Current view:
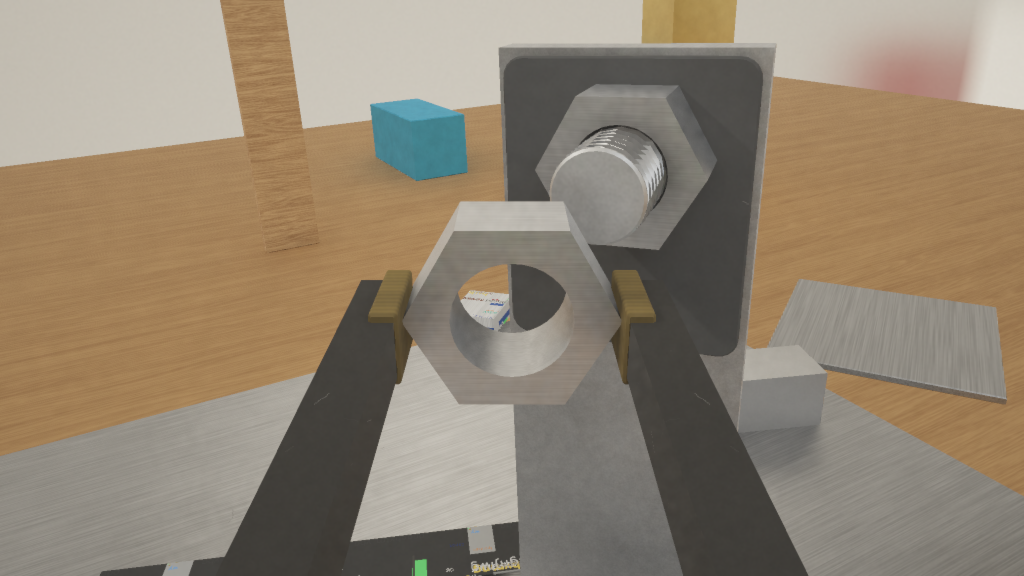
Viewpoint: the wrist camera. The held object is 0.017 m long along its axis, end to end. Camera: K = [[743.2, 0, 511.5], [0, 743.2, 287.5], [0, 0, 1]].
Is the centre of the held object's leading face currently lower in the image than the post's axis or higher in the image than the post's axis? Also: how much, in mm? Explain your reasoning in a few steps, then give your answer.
Leading end at [512, 283], post at [596, 198]
Gap along the axis ≈ 13.2 mm
Pushed straight on, it lands at [534, 258]
Its miss has a component of 67.9 px toward the bottom of the picture
Scale that way ≈ 4.8 px/mm
Offset = 67.9 / 4.8 = 14.1 mm
Answer: Lower, 14.1 mm
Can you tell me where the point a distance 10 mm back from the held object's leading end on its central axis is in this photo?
[512, 305]
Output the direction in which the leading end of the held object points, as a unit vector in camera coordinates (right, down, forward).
[0.00, -0.39, 0.92]
